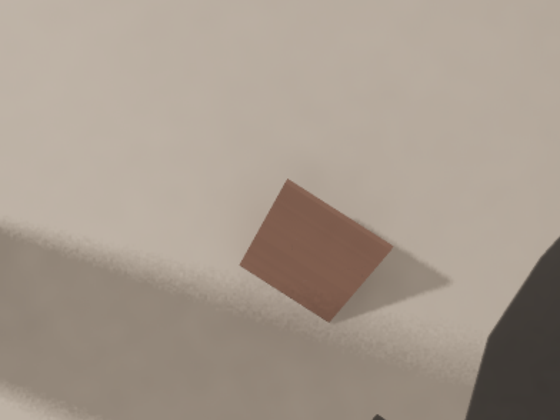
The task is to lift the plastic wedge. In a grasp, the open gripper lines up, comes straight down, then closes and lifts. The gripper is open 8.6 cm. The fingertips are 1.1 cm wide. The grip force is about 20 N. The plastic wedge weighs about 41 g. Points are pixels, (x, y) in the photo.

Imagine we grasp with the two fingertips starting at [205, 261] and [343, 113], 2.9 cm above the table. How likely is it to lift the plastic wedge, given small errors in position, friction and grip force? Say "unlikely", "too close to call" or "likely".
too close to call
